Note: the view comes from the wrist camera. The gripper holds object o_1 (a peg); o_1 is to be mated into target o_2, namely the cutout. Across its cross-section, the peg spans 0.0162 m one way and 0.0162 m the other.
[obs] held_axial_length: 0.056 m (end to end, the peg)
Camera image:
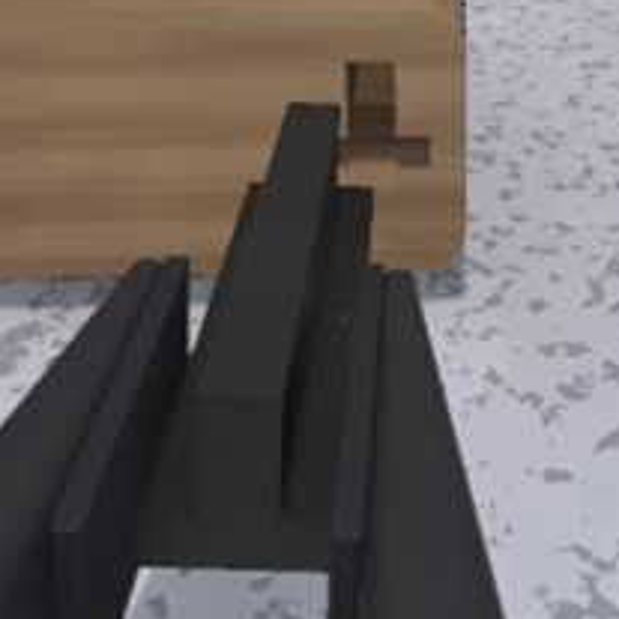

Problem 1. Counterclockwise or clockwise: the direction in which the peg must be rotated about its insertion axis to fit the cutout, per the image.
counterclockwise
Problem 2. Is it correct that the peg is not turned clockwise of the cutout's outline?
No
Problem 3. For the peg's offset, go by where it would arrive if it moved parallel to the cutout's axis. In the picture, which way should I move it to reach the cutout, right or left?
right
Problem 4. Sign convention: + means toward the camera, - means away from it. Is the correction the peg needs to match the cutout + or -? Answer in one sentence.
The correction is +.
